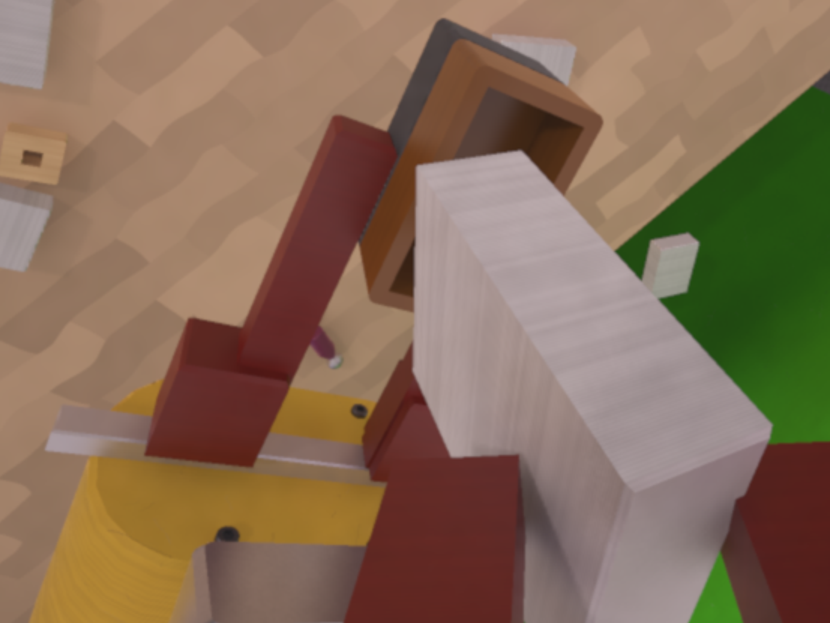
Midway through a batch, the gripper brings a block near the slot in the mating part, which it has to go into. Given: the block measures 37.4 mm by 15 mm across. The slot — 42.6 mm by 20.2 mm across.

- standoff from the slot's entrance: 23.2 mm

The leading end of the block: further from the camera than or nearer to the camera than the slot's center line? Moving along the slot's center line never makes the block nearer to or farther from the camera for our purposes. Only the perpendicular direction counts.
nearer
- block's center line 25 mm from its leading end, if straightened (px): x=509, y=377

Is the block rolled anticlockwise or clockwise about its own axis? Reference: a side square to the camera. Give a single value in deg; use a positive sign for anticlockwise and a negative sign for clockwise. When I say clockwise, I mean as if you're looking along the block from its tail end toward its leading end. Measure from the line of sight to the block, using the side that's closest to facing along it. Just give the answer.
-27
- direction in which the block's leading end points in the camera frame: [-0.44, -0.52, 0.73]
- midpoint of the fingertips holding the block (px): x=616, y=485
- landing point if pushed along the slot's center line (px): x=432, y=196
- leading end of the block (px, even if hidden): x=462, y=265
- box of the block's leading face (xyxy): [415, 153, 514, 364]

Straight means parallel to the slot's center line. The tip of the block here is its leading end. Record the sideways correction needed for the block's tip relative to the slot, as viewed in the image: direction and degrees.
Right, 6°

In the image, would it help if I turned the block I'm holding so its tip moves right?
Yes

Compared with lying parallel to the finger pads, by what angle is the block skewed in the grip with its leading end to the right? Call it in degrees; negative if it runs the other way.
-26

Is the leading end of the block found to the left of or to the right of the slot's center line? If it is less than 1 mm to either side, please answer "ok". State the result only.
left
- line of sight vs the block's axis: 44°

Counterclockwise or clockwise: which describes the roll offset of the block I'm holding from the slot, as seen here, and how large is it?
Counterclockwise, 25°.

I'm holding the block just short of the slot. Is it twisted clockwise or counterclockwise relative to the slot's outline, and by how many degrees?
Counterclockwise, 25 degrees.
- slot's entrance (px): x=485, y=210

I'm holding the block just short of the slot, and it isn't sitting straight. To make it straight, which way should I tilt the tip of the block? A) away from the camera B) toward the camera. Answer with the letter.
A

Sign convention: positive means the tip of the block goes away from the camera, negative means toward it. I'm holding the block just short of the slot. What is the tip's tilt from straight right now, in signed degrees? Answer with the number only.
-9

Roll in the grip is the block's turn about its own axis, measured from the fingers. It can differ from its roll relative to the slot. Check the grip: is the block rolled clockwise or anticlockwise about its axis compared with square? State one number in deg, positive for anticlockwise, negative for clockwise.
-11
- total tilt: 11°
